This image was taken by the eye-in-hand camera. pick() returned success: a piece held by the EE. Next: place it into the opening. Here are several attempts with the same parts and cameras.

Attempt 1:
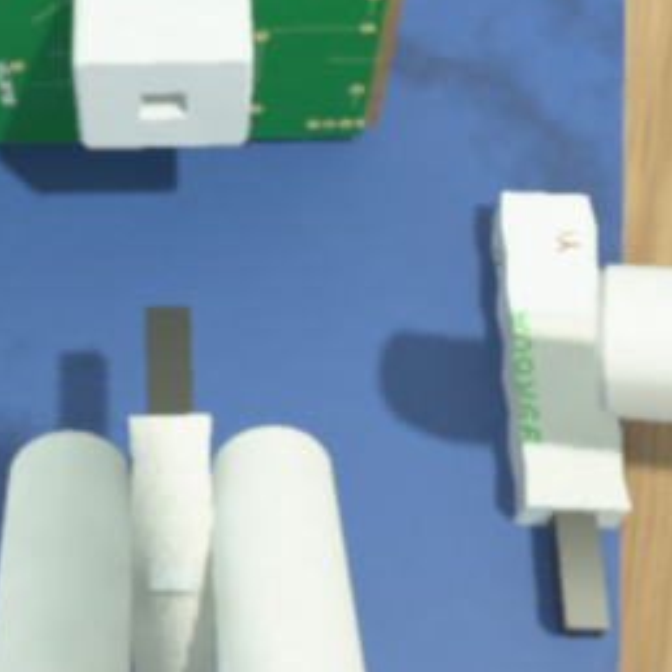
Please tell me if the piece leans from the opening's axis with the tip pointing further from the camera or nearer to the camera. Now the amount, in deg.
0°
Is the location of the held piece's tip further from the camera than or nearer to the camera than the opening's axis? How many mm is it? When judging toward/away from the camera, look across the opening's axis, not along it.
0.0 mm
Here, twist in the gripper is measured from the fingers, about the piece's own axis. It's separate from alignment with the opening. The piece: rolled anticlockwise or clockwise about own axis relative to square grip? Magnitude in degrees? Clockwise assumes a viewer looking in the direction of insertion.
0°
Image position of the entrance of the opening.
(163, 105)
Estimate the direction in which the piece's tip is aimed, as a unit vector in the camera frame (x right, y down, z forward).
[-0.02, -0.82, 0.57]

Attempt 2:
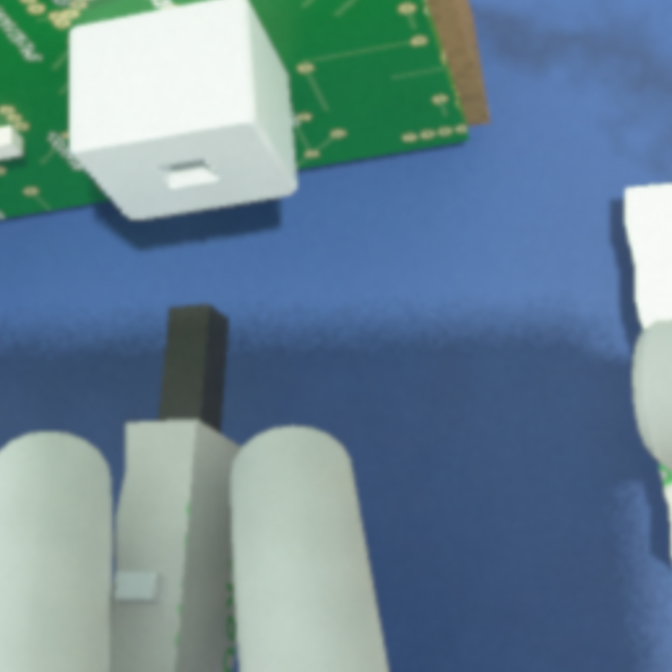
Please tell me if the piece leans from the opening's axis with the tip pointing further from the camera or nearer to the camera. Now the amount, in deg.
nearer, 1°
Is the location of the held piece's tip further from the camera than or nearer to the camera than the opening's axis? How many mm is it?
further, 4.0 mm
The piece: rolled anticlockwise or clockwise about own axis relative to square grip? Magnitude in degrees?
anticlockwise, 27°
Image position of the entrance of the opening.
(187, 173)
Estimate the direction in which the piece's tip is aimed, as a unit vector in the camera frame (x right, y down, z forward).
[0.09, -0.86, 0.50]

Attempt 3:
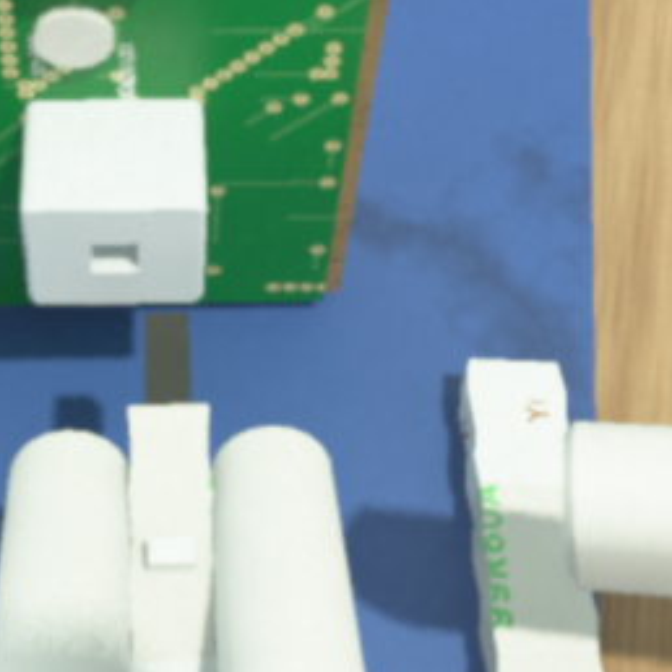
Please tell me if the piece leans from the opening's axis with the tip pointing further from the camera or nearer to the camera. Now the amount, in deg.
further, 2°
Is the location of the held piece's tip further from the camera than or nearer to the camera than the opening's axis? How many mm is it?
nearer, 0.2 mm
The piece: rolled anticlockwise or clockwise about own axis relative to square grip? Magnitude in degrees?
0°
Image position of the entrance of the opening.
(114, 258)
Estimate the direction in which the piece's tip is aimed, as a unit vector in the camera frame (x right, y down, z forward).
[-0.02, -0.71, 0.70]

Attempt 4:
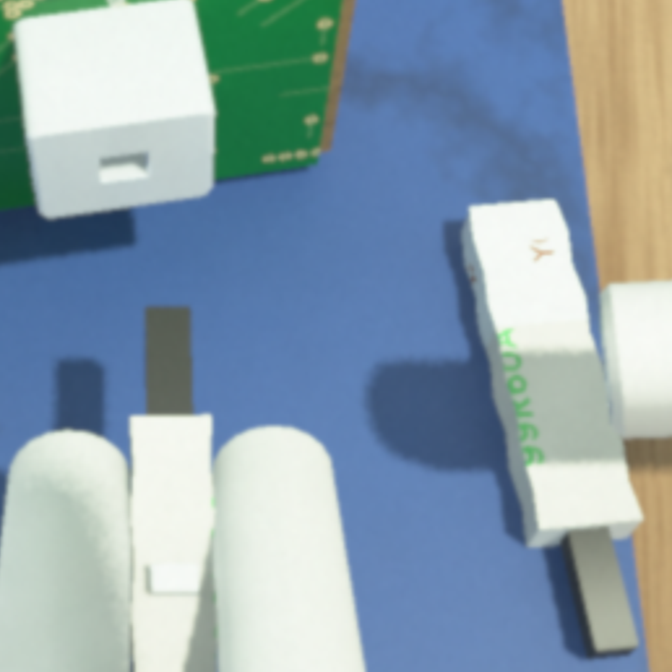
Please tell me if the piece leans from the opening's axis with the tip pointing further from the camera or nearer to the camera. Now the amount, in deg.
0°
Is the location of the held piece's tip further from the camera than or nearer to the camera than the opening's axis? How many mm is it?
further, 2.5 mm
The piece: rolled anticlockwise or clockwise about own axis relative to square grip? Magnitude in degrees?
clockwise, 2°
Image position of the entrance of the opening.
(124, 167)
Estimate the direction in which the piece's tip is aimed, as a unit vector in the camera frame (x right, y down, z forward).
[-0.02, -0.82, 0.57]
